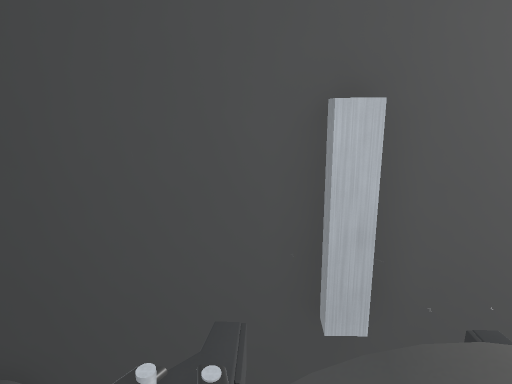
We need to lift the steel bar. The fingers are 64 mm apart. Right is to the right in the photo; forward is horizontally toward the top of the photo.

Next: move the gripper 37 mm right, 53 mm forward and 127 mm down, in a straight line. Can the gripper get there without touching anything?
Yes.

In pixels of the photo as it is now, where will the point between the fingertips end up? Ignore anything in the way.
(368, 136)

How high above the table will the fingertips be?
23 mm

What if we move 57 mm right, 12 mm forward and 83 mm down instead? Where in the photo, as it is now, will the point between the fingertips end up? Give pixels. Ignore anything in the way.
(424, 222)

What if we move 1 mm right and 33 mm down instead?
(335, 291)

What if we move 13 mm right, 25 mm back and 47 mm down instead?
(350, 324)

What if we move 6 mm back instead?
(351, 366)
